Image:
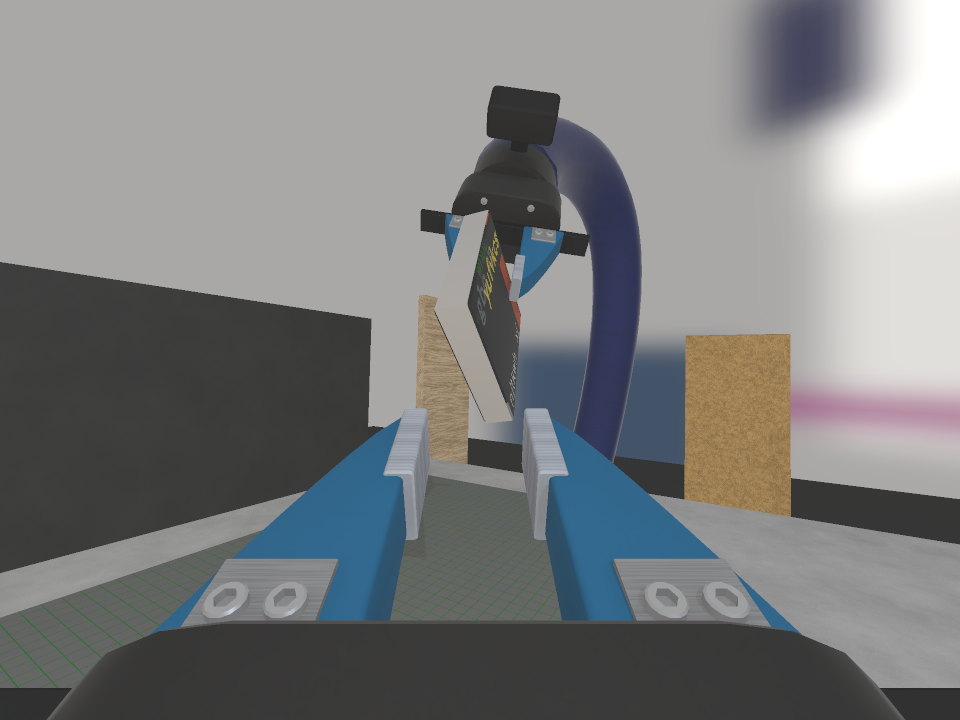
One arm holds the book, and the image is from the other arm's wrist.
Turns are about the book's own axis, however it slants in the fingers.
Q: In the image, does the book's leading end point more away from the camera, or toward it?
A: toward

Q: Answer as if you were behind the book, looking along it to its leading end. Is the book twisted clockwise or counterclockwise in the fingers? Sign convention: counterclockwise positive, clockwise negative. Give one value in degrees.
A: -23

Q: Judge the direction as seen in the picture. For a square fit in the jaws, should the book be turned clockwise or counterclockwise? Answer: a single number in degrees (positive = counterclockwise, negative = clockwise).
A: -23
